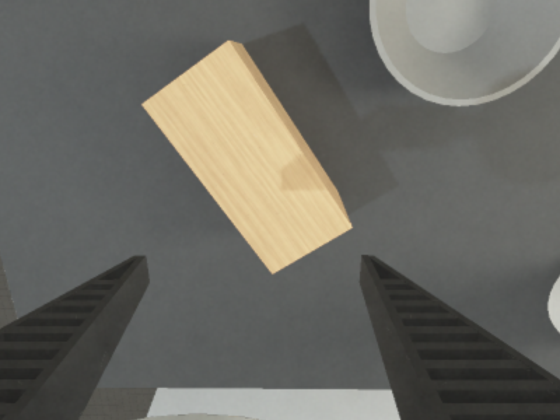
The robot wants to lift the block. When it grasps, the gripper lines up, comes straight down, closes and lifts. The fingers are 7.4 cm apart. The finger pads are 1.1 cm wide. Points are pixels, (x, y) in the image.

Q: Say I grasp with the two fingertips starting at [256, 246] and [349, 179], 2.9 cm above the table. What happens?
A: It's held firmly, and lifts cleanly.
